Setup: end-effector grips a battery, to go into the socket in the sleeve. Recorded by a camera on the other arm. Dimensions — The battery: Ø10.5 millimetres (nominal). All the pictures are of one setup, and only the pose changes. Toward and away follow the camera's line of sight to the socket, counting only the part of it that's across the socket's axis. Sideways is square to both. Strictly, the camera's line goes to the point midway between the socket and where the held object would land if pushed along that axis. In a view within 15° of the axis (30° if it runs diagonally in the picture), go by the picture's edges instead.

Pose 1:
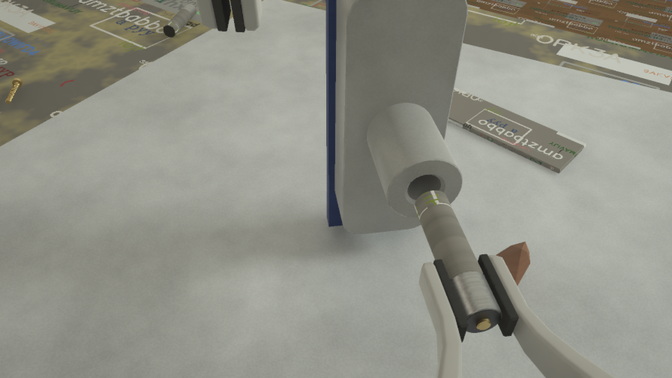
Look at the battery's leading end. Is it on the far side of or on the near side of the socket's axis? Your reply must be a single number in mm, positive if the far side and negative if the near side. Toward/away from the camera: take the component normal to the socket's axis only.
0
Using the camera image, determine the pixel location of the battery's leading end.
(430, 202)
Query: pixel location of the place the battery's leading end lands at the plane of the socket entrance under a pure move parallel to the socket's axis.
(425, 190)
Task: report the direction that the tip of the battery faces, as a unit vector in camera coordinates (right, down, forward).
[-0.15, -0.66, 0.74]

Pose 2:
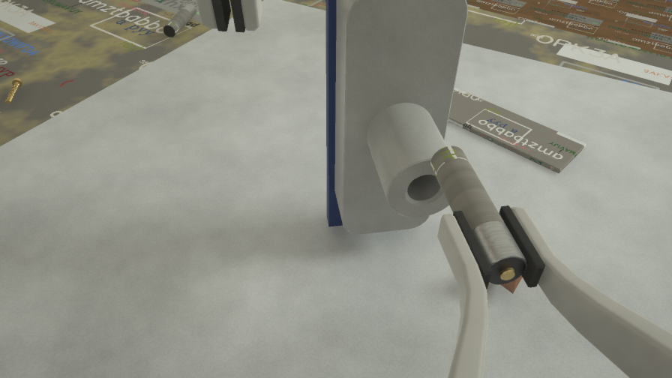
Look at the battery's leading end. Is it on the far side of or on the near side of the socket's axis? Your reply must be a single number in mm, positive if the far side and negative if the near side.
-10
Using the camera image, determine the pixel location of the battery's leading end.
(446, 159)
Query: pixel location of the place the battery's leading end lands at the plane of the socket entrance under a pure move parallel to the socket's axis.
(445, 155)
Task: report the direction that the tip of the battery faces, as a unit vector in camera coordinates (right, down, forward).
[-0.15, -0.65, 0.75]

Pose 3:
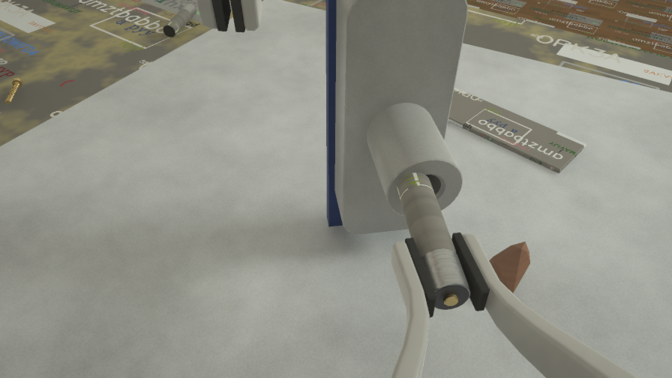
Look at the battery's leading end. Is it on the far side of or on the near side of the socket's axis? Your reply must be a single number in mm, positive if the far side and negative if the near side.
-5
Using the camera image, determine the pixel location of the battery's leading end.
(413, 184)
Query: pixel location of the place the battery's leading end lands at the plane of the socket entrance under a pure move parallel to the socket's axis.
(413, 184)
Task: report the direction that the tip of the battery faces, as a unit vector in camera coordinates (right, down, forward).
[-0.09, -0.64, 0.76]

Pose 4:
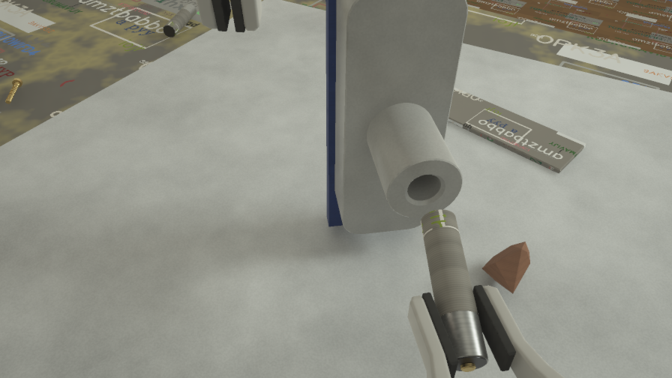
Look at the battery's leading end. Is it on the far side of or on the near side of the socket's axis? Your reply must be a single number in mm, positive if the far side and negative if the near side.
0
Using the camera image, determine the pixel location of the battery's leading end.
(437, 218)
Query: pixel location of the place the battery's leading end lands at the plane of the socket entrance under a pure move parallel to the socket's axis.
(425, 190)
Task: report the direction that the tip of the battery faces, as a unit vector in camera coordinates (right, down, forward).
[-0.04, -0.78, 0.63]

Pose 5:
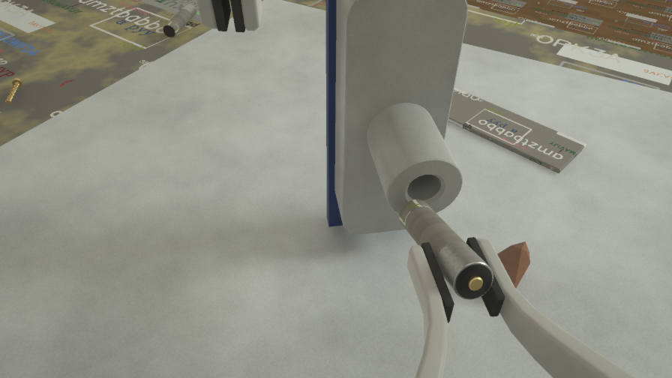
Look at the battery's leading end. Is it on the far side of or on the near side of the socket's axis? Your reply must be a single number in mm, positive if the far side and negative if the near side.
+5
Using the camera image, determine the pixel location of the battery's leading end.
(414, 214)
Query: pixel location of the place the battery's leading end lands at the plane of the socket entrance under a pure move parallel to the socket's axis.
(411, 207)
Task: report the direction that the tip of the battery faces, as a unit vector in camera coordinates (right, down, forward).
[-0.19, -0.33, 0.92]

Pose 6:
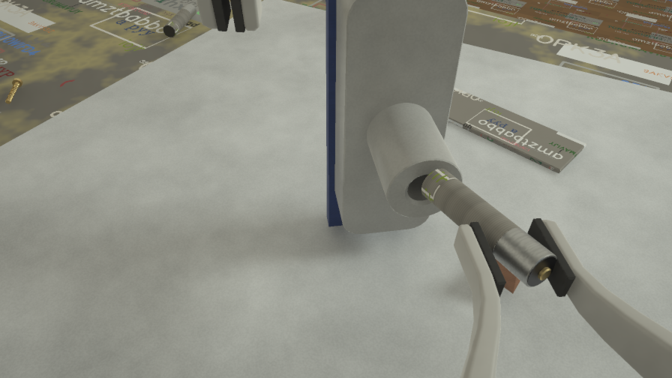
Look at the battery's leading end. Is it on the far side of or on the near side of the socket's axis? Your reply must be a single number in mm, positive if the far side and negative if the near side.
-3
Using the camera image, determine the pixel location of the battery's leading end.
(434, 182)
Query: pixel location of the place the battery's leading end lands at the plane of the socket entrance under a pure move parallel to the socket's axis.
(432, 178)
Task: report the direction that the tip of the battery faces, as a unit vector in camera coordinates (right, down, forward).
[-0.48, -0.52, 0.71]

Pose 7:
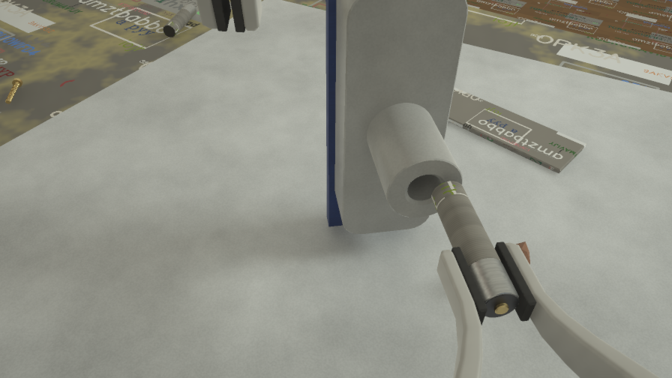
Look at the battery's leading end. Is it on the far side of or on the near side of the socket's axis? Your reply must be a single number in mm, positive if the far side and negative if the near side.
+3
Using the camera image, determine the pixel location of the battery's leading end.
(447, 192)
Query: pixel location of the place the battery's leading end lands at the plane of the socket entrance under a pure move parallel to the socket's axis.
(445, 188)
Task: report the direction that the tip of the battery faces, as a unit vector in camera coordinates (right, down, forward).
[-0.14, -0.65, 0.74]

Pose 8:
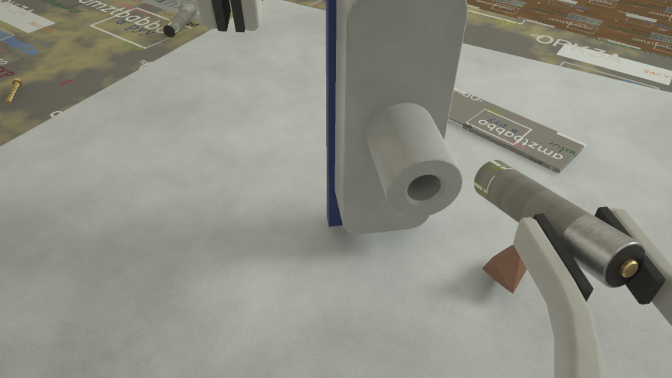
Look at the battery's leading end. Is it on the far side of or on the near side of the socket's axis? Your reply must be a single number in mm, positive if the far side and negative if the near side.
-13
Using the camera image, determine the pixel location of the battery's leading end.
(489, 177)
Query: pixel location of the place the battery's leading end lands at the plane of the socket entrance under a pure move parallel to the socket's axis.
(464, 135)
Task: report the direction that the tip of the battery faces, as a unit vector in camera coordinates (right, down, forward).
[-0.34, -0.41, 0.84]
